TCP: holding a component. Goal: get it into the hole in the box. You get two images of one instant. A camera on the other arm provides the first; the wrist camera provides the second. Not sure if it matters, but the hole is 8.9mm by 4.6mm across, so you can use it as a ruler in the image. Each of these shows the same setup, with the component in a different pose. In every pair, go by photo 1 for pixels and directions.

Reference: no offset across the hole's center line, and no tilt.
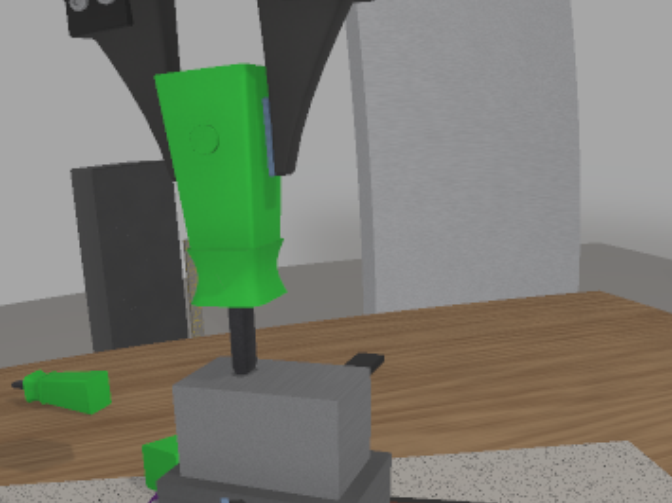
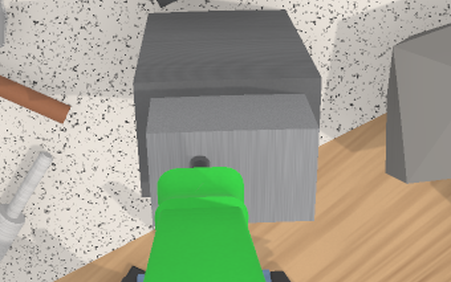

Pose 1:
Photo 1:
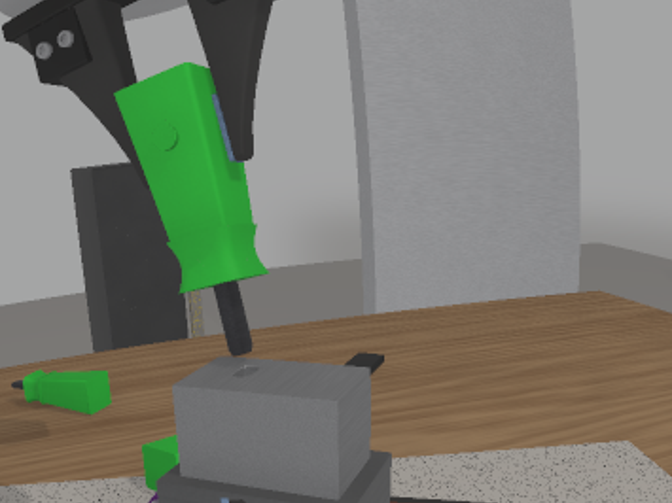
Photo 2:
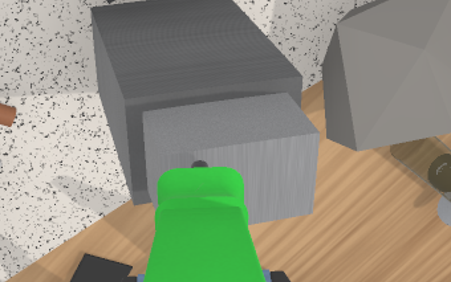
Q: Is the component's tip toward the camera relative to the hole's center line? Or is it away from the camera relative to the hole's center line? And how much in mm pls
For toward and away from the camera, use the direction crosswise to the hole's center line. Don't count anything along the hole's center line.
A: away, 6.9 mm
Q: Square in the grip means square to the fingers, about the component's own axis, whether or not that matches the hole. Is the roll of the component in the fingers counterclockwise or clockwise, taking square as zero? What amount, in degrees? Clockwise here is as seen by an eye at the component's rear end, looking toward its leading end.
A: 0°
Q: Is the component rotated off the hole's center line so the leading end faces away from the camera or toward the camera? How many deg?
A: toward, 12°
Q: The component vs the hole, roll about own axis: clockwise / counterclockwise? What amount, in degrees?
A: 0°

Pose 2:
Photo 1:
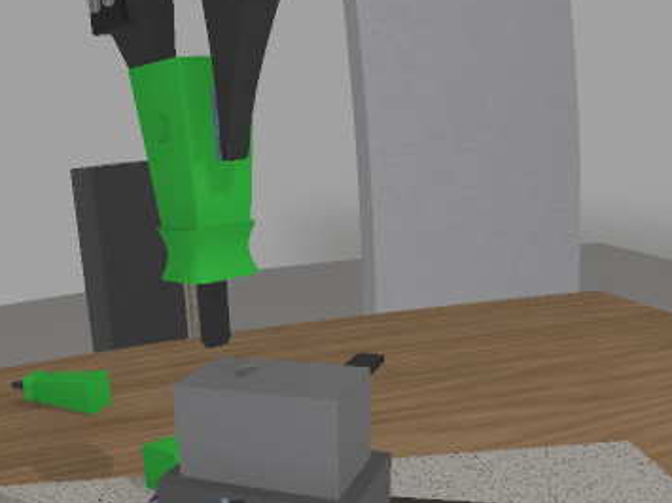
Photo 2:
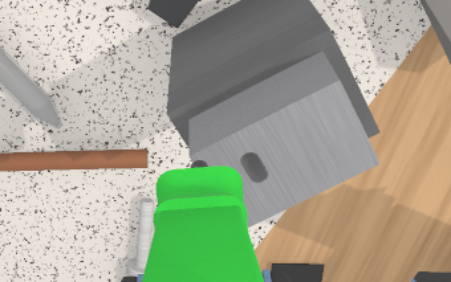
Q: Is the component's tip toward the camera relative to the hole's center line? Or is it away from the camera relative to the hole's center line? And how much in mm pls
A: away, 11.9 mm
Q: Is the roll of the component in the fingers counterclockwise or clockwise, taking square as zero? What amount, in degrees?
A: counterclockwise, 2°
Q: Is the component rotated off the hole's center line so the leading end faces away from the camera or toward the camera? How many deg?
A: 0°
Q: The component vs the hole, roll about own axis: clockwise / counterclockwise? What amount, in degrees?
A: clockwise, 25°

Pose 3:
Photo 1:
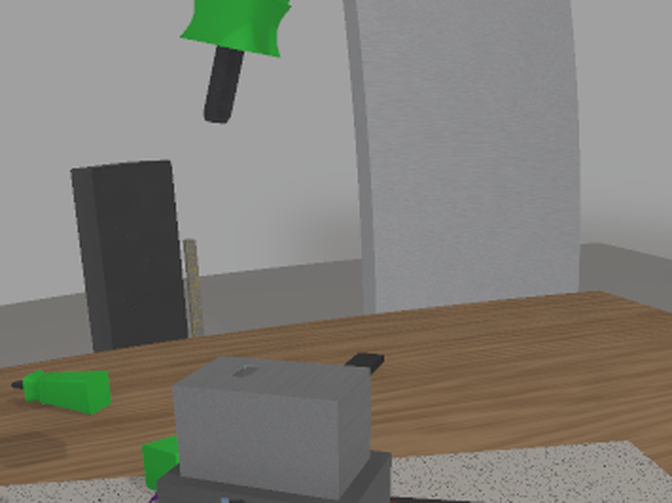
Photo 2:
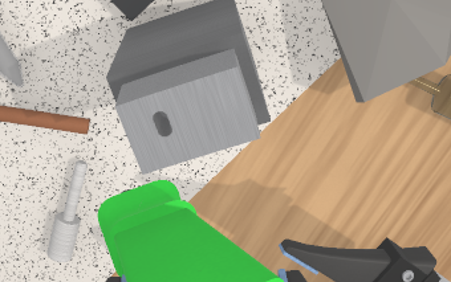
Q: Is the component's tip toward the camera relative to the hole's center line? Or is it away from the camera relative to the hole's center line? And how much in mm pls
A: away, 5.5 mm
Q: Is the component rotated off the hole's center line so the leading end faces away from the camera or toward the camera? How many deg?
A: away, 9°
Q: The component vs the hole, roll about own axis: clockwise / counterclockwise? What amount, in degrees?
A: clockwise, 5°
